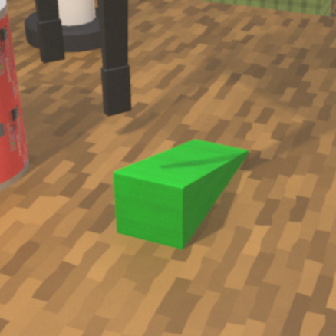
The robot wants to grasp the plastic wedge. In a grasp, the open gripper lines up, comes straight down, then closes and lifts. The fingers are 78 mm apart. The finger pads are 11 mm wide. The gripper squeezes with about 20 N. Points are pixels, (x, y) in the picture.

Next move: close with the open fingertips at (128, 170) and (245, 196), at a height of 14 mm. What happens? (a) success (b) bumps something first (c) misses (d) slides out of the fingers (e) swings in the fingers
a
